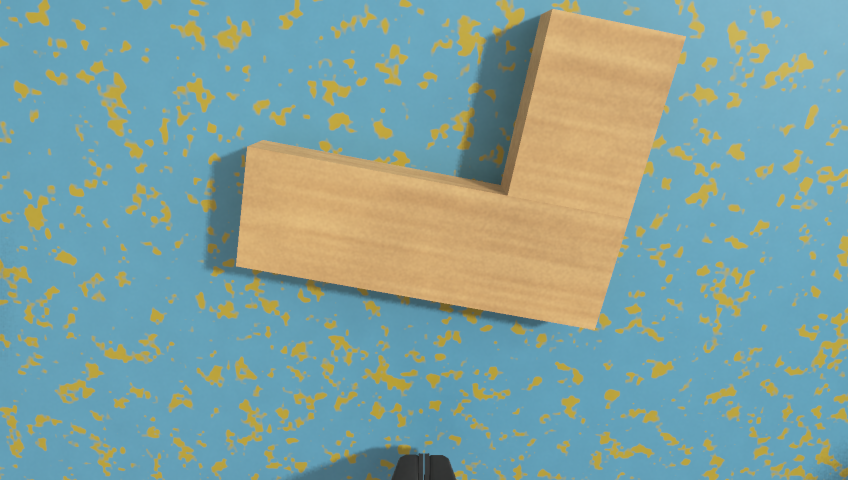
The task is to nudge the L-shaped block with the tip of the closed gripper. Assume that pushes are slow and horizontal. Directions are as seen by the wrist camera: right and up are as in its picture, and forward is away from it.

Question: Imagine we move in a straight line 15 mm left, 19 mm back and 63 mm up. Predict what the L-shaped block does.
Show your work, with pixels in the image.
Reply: The push goes from [423, 463] to [358, 216].
In the image, it goes mostly up.
The center of mass is at [476, 200].
The push's line passes left of the center of mass.
Pushing up, left of the center of mass, turns it clockwise.
Answer: It slides, and turns clockwise by about 20° (seen from above).

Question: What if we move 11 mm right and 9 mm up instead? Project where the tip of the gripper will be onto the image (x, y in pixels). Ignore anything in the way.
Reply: [464, 430]

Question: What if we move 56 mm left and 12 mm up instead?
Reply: [207, 415]
